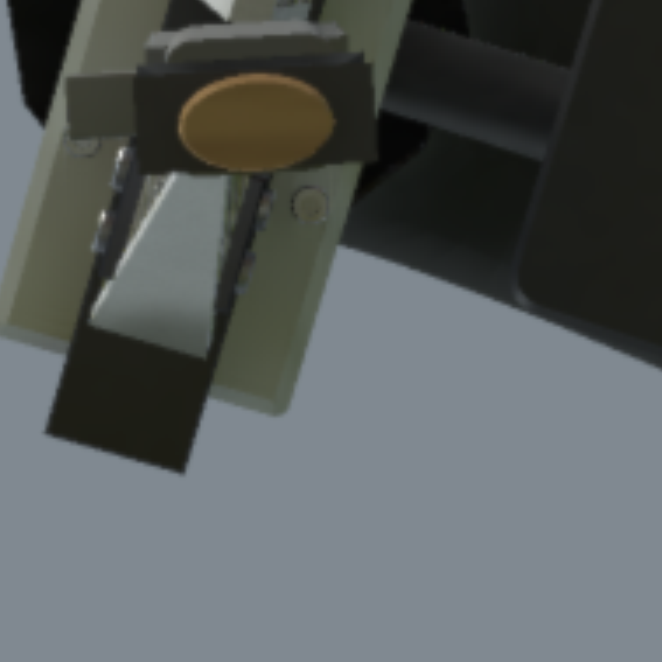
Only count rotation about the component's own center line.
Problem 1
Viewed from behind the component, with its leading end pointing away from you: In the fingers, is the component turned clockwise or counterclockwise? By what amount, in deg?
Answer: clockwise, 19.7 degrees
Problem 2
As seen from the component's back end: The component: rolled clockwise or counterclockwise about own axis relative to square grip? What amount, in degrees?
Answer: clockwise, 19.7 degrees
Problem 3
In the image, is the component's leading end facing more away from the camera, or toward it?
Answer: toward
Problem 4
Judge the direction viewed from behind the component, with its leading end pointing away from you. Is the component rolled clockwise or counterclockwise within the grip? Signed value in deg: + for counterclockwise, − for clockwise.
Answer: -19.7
